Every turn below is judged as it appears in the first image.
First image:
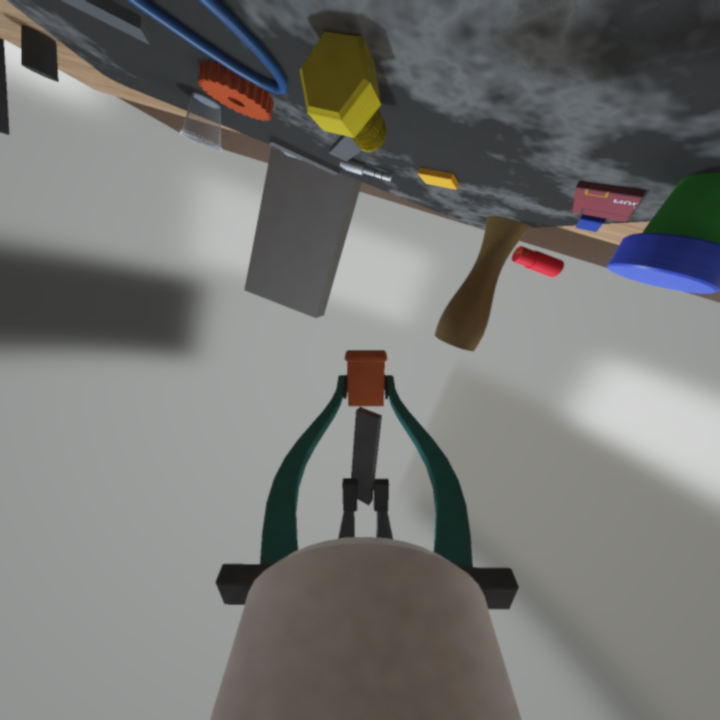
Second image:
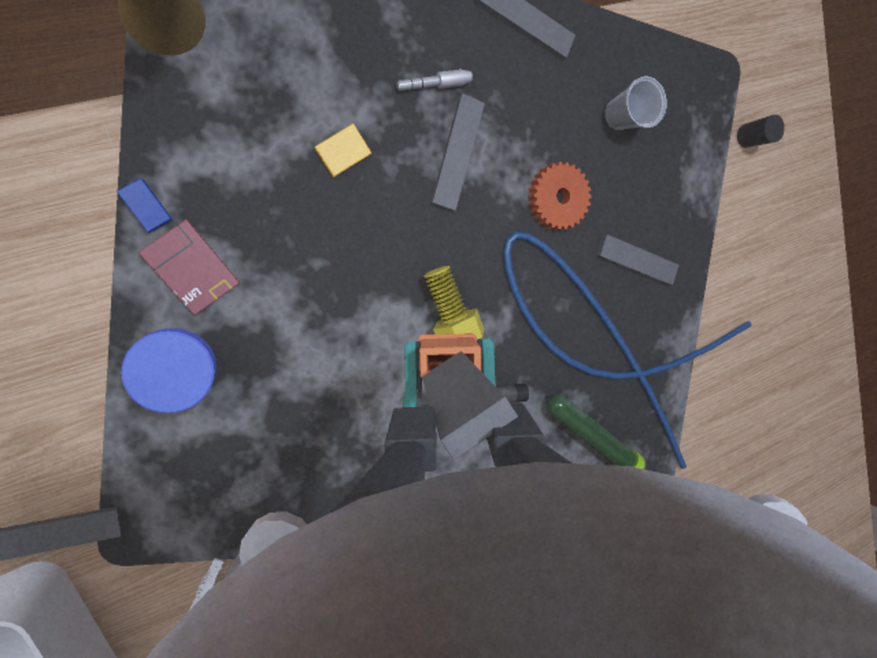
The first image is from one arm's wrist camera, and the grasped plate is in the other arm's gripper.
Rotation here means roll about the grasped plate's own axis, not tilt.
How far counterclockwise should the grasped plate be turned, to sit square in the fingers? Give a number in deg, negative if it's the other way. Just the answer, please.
31

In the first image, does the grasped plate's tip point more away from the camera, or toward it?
Toward
